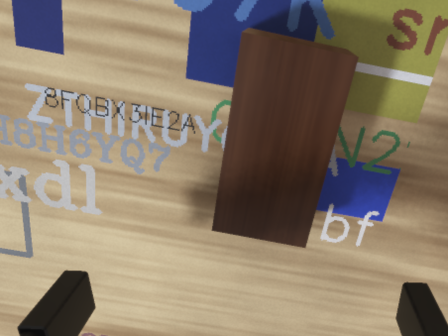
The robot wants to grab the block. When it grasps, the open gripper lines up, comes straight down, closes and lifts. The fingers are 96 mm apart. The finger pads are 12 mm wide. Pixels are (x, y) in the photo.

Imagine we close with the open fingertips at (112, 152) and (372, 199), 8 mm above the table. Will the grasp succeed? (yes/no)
yes
